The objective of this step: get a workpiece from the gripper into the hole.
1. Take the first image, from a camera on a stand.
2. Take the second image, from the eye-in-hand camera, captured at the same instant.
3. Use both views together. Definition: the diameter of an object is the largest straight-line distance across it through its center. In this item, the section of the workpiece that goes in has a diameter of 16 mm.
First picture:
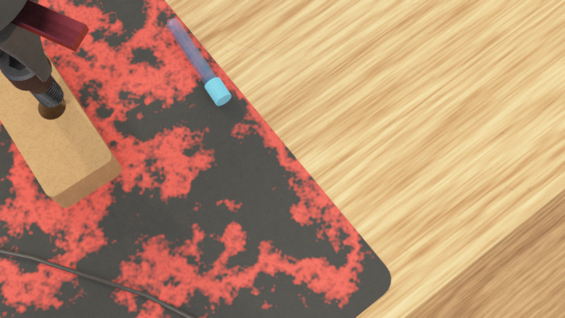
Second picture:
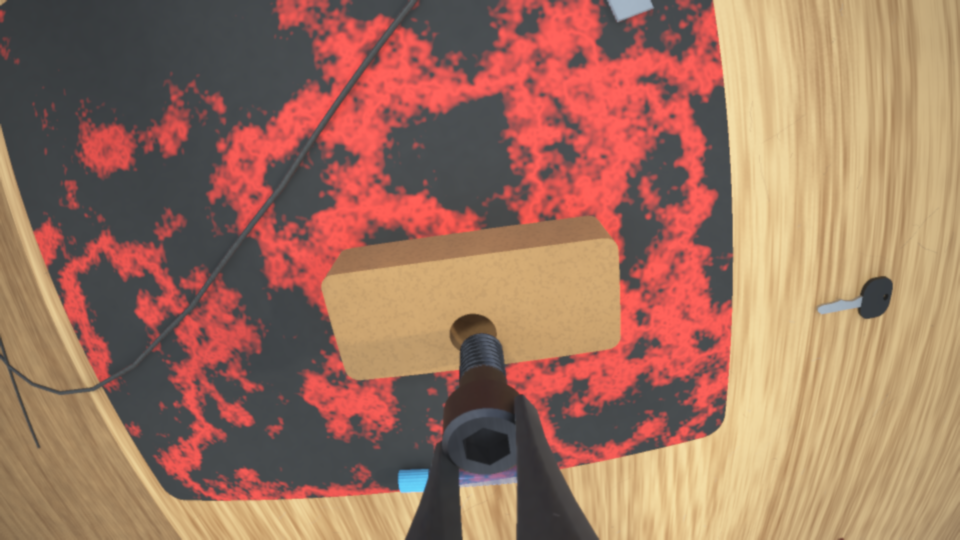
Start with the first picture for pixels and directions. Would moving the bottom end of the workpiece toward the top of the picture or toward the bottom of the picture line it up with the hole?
Down
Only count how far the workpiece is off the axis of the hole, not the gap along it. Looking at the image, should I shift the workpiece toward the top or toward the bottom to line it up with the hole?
Shift it toward the bottom of the image.
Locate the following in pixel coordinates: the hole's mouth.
[51, 106]
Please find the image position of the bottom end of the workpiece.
[51, 96]
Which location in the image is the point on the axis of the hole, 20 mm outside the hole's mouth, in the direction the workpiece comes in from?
[41, 94]
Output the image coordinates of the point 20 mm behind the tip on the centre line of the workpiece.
[40, 83]
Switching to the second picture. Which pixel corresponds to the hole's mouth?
[473, 334]
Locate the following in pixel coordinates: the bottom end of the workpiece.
[481, 351]
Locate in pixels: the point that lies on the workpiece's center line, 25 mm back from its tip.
[483, 391]
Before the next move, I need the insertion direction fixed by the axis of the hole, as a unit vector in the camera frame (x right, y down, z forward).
[0.00, -0.38, 0.93]
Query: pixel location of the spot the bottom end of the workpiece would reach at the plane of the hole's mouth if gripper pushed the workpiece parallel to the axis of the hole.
[480, 341]
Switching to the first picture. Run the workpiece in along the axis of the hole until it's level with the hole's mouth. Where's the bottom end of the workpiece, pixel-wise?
[54, 100]
